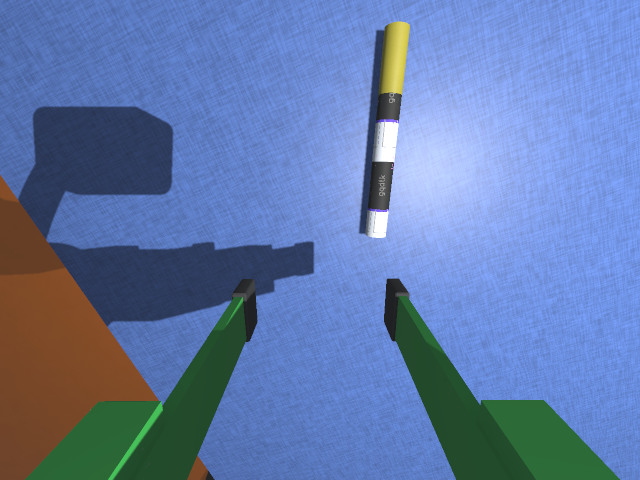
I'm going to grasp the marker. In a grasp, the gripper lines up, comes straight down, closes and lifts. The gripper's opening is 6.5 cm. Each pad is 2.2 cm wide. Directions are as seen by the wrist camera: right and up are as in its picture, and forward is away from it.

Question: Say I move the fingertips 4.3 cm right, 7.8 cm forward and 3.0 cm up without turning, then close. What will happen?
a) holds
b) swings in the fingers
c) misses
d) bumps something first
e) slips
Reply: a

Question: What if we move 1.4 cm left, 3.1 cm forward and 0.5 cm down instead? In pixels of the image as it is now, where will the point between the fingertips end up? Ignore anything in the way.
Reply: (297, 297)

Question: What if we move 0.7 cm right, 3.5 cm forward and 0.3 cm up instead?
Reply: (331, 283)

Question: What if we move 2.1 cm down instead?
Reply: (320, 342)

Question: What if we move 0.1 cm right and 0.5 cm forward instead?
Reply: (322, 298)

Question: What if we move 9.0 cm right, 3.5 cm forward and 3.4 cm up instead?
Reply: (460, 234)

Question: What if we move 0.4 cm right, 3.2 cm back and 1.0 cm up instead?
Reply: (330, 295)

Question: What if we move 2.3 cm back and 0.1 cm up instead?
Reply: (320, 311)

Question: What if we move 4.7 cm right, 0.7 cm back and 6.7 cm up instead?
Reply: (419, 165)
